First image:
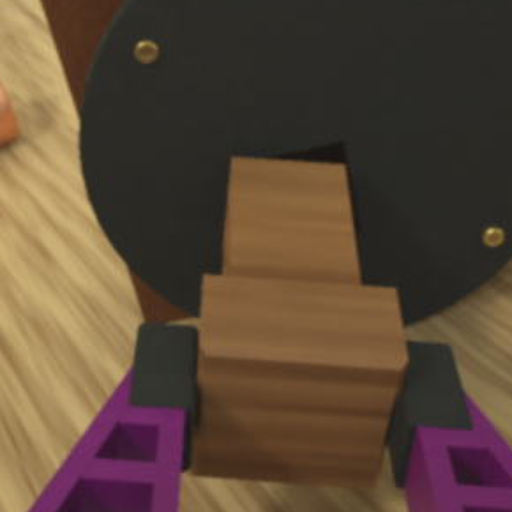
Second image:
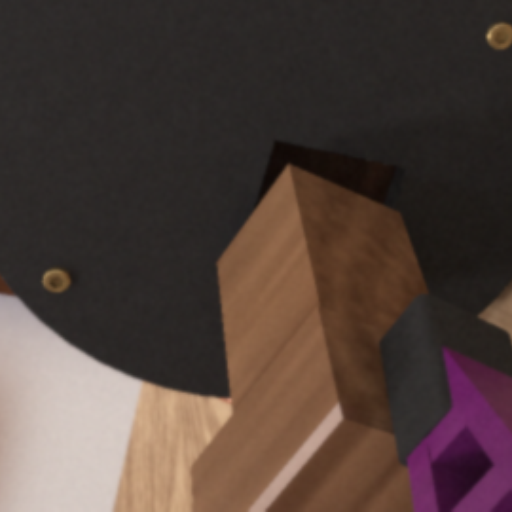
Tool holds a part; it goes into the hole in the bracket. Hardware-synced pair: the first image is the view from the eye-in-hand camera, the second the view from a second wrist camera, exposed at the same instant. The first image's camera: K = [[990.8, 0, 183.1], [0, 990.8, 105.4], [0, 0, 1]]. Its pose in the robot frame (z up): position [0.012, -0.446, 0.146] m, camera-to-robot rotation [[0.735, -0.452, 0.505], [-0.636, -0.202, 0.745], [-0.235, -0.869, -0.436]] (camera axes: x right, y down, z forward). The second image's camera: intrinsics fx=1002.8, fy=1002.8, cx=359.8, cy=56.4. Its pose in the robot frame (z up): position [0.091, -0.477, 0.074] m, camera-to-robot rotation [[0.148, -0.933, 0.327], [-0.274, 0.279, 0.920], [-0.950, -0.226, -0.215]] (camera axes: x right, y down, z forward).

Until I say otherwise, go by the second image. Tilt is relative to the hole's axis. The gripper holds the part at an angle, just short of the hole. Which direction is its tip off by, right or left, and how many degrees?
Left, 3 degrees
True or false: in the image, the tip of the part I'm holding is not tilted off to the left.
False
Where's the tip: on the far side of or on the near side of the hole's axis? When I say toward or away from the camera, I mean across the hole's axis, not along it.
far side
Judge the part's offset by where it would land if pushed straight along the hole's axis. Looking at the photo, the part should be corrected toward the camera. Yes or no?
Yes
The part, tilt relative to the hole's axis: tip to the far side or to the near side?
near side
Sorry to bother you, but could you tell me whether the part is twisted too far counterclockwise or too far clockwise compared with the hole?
Clockwise
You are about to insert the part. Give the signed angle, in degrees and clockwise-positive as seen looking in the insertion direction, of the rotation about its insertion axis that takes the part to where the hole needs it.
-16°
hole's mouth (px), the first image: (298, 200)
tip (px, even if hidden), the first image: (282, 203)
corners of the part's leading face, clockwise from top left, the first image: (233, 157), (341, 165), (327, 245), (226, 238)
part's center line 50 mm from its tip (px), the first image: (292, 409)
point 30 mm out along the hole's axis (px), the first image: (320, 293)
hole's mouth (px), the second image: (323, 213)
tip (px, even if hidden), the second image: (308, 235)
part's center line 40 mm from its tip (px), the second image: (354, 437)
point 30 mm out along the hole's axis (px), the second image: (341, 329)
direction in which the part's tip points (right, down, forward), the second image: [-0.19, -0.49, 0.85]
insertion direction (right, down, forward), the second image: [-0.12, -0.38, 0.92]
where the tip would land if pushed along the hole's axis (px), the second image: (307, 228)
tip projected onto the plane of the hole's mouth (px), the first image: (280, 197)
